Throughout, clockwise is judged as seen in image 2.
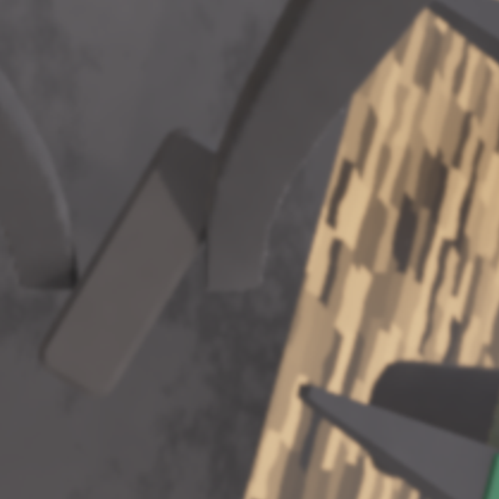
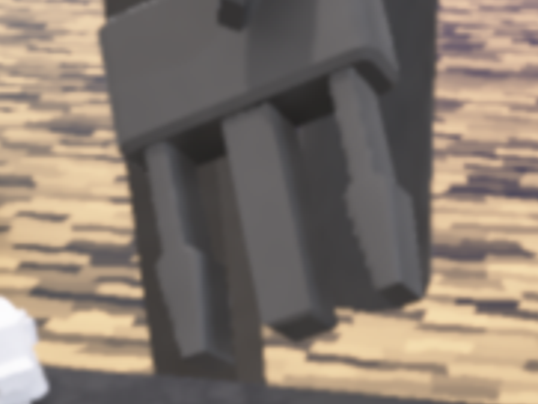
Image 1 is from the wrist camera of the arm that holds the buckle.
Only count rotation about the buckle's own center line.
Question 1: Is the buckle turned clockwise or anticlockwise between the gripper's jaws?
anticlockwise

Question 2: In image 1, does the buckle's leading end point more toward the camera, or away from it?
away

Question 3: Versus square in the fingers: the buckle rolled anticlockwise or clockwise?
anticlockwise
